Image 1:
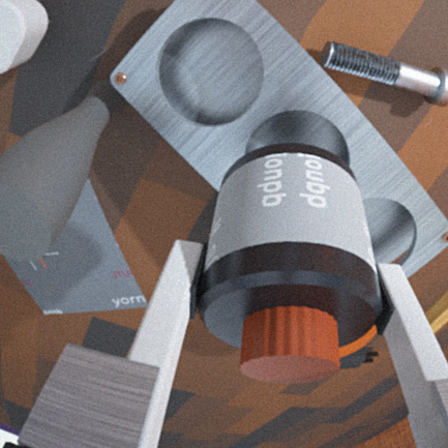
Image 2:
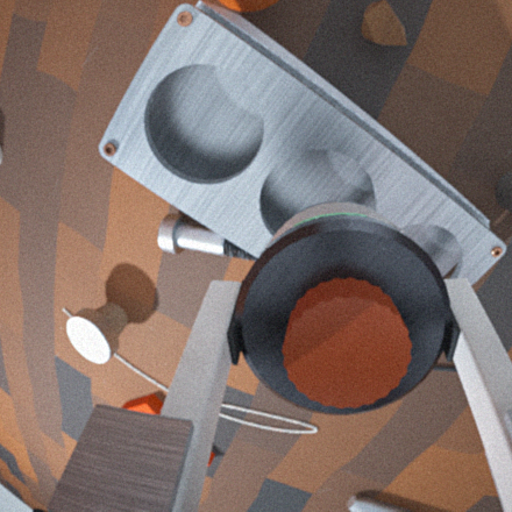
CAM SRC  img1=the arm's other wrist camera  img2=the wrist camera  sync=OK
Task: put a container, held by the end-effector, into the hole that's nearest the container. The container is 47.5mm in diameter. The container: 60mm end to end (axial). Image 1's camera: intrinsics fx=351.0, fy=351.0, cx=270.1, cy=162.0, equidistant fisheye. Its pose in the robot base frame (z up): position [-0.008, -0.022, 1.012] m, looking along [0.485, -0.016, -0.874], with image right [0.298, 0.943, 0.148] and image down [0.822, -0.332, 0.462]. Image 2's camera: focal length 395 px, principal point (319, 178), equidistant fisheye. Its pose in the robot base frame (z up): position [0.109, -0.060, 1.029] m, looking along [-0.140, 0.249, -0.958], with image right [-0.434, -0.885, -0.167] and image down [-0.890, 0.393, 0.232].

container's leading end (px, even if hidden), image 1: (289, 195)
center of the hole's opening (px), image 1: (296, 163)
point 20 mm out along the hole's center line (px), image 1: (298, 177)
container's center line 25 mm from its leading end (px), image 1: (289, 254)
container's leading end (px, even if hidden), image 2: (337, 272)
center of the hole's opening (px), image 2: (318, 205)
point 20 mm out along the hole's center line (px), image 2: (320, 229)
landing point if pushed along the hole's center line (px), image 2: (328, 208)
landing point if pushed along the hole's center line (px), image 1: (287, 158)

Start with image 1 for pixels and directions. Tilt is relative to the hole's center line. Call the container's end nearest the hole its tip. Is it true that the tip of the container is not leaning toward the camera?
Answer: No

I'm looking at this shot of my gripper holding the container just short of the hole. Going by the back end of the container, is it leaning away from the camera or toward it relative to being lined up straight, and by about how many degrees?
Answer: Away from the camera, 22°

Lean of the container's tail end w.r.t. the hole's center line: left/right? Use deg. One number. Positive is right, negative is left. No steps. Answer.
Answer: -2

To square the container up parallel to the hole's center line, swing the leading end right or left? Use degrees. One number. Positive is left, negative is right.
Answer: 2

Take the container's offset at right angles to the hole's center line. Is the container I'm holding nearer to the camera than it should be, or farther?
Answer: It's nearer than it should be.

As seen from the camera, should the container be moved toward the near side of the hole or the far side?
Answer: far

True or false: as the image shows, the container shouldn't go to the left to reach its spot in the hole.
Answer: True

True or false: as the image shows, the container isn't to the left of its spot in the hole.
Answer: False
